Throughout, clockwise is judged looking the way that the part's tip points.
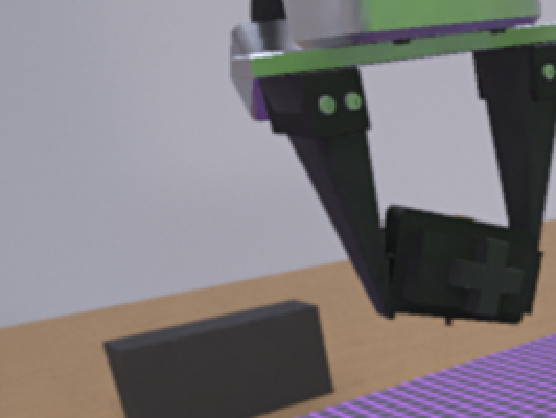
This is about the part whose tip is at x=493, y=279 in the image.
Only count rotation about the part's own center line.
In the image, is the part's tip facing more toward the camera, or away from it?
Toward
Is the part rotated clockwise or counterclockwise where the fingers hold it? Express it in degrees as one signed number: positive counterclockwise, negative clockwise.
21
